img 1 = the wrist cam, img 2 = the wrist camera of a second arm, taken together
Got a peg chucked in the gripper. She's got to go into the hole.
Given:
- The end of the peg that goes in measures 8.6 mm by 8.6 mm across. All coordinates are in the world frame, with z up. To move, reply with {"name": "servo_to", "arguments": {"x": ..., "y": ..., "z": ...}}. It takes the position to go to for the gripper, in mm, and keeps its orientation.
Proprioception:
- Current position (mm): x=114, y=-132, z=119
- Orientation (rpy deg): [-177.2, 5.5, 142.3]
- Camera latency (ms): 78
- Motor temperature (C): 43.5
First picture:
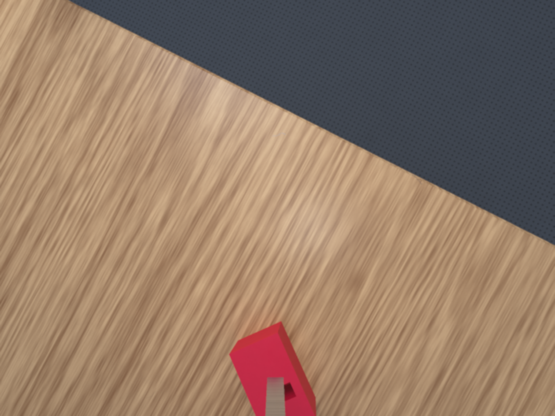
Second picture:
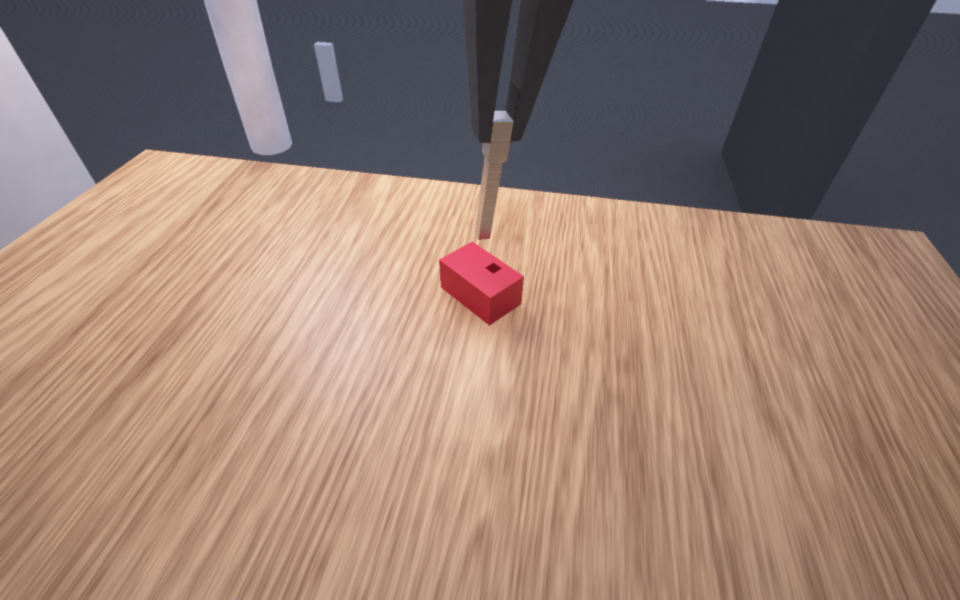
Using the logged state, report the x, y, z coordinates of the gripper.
x=114, y=-132, z=119
